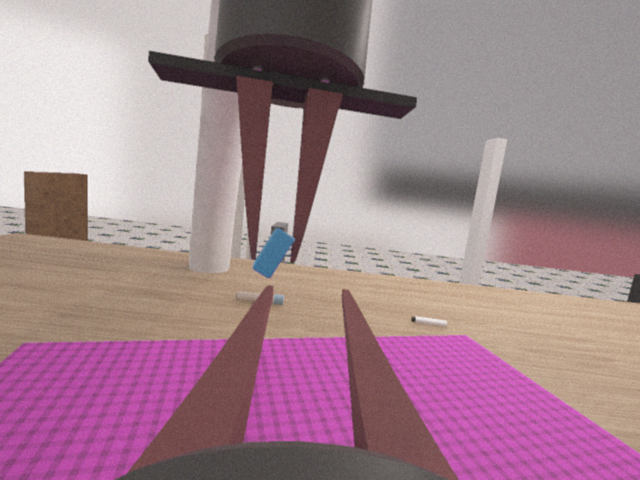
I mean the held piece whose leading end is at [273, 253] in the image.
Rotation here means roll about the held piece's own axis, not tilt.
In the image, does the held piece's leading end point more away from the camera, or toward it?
Toward
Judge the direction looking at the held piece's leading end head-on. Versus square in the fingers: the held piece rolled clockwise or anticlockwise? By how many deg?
Clockwise, 27°
